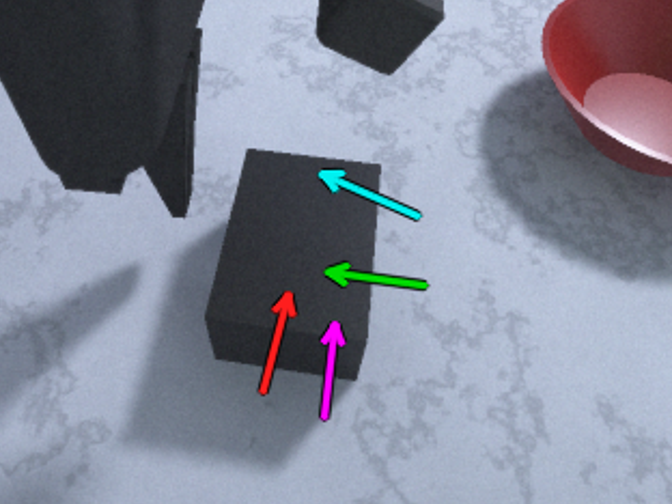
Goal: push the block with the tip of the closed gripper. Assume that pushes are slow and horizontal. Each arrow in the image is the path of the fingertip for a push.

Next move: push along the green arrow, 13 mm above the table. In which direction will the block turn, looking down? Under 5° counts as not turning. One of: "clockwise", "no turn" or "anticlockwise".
no turn
